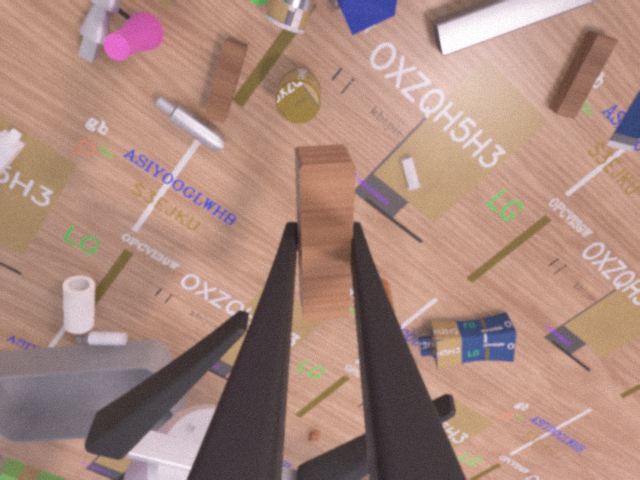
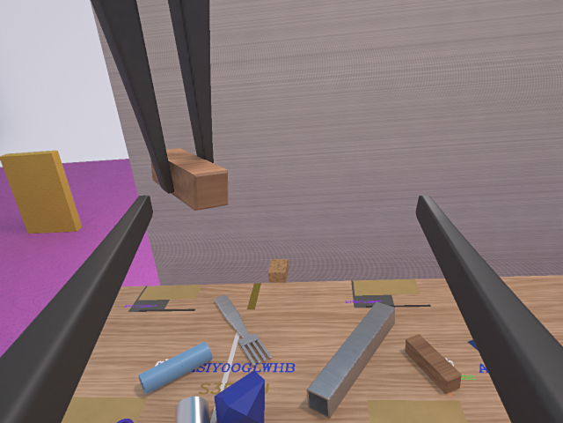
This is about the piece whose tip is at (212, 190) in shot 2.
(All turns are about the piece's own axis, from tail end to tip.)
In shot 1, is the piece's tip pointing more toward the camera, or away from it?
away
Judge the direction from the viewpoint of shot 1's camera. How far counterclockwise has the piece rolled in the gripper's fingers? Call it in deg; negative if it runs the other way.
+8
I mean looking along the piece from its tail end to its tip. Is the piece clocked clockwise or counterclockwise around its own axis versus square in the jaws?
counterclockwise
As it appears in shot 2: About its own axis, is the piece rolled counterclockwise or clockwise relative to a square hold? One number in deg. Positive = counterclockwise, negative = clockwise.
-8
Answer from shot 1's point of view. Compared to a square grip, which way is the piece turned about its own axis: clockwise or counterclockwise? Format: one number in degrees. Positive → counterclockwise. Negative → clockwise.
+8
